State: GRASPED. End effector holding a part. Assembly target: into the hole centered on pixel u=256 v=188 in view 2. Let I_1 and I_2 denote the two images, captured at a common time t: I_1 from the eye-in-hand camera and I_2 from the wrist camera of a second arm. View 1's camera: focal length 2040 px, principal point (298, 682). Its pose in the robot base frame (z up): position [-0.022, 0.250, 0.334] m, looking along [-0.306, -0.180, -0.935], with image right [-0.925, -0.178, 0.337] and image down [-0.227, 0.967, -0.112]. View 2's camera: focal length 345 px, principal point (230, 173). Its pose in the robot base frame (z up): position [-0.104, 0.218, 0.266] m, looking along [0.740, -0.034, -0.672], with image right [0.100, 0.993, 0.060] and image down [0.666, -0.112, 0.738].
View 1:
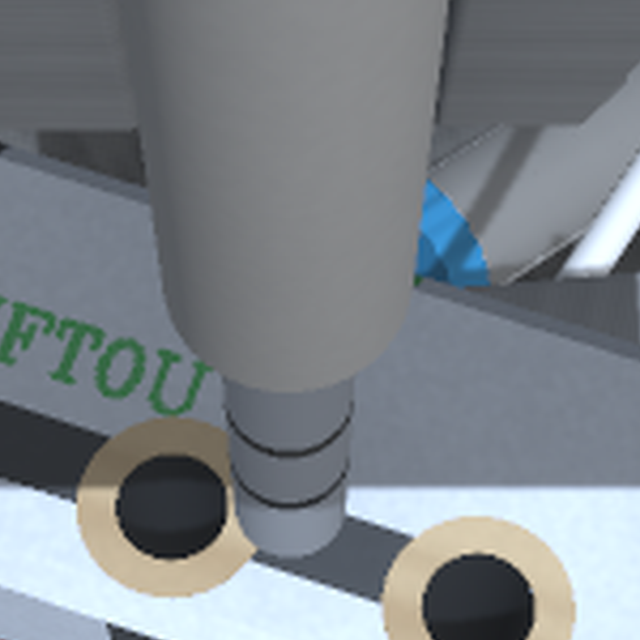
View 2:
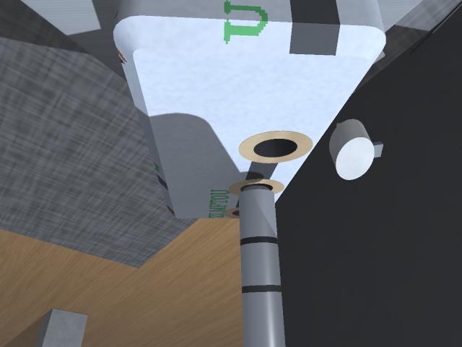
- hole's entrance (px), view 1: (172, 506)
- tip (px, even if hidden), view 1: (290, 509)
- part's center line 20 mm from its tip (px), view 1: (288, 368)
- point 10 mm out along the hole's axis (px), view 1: (161, 444)
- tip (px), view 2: (256, 189)
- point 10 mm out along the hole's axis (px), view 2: (259, 238)
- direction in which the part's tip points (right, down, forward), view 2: [-0.02, -0.93, 0.36]
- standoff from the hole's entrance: 3 mm
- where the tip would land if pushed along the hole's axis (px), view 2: (255, 176)
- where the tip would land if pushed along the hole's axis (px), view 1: (290, 523)
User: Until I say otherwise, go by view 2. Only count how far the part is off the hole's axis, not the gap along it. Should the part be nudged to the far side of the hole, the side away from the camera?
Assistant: Yes
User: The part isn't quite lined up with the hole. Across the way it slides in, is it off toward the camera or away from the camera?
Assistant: toward
